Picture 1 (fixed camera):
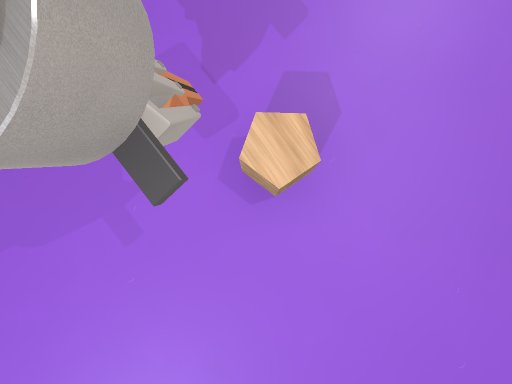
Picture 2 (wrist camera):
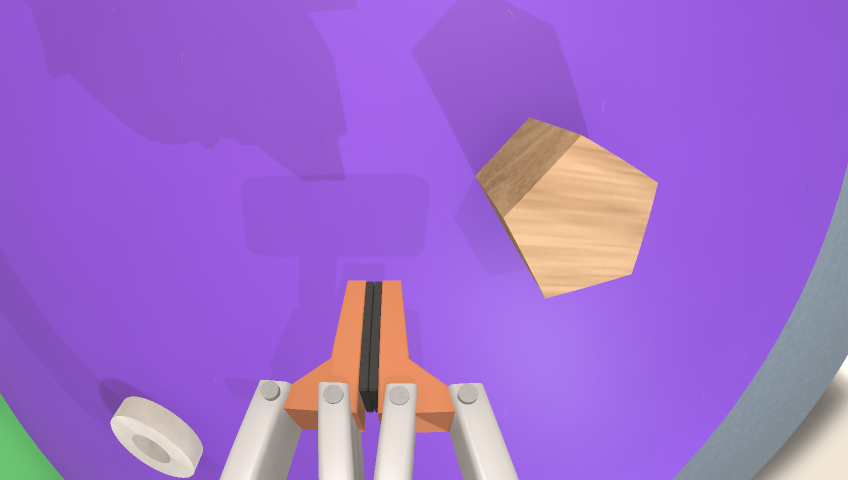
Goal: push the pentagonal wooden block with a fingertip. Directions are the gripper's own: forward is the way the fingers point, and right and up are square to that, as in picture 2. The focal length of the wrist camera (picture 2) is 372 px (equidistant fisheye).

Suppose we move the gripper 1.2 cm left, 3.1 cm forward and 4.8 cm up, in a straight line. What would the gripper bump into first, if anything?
Nothing

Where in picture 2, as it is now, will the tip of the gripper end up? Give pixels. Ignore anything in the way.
(331, 100)
